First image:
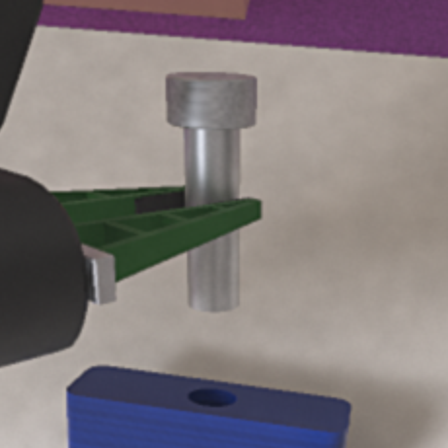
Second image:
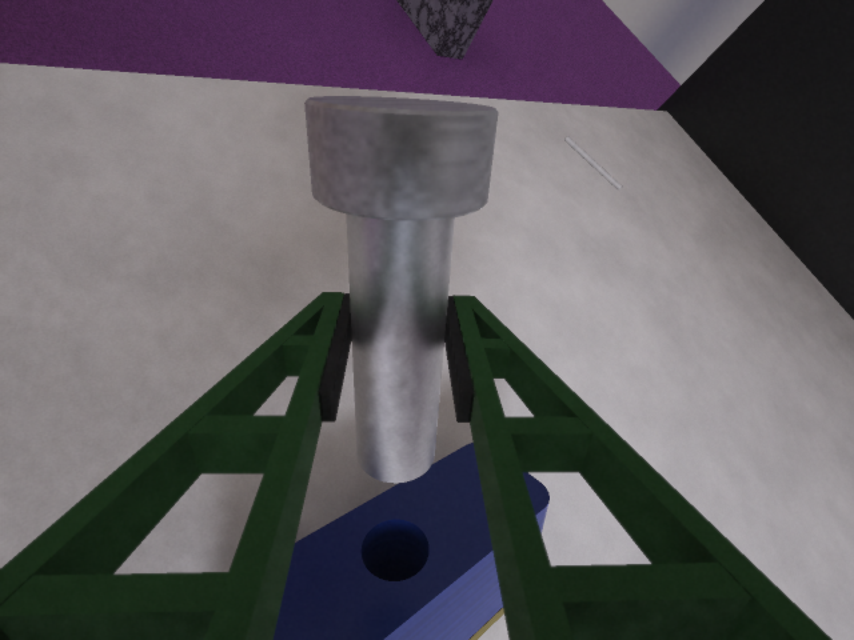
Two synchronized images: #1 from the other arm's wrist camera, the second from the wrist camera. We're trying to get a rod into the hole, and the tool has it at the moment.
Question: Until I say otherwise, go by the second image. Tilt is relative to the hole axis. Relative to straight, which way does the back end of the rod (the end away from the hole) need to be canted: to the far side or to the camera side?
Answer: Far side
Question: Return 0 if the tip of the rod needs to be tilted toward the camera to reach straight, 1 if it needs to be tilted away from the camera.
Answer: 0
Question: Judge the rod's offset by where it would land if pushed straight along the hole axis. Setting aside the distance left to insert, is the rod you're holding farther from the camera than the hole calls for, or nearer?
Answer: Nearer
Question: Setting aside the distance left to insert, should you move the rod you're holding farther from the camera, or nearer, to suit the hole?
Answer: Farther
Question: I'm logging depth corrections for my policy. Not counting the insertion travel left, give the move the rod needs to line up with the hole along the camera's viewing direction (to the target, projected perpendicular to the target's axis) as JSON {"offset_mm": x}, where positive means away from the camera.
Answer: {"offset_mm": 1.5}
